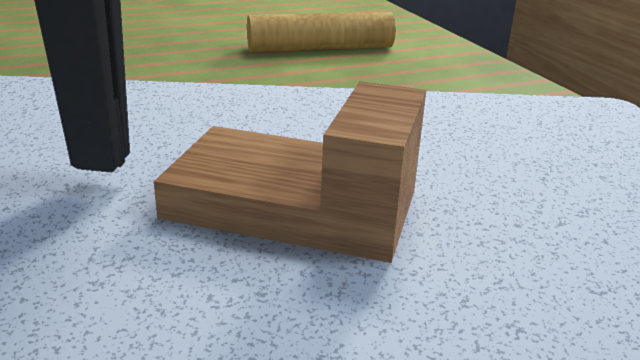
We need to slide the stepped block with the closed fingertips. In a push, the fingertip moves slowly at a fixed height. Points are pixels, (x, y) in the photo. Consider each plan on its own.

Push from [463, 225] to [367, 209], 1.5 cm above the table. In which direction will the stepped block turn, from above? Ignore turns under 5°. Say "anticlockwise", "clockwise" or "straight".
clockwise

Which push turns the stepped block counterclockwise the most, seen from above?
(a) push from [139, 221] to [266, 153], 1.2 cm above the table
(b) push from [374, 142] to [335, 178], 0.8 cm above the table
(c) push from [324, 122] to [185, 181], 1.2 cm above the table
(c)

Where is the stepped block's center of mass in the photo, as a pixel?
[320, 173]

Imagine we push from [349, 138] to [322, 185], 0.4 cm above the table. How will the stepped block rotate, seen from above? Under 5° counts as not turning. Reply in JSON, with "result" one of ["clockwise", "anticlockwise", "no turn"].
{"result": "no turn"}
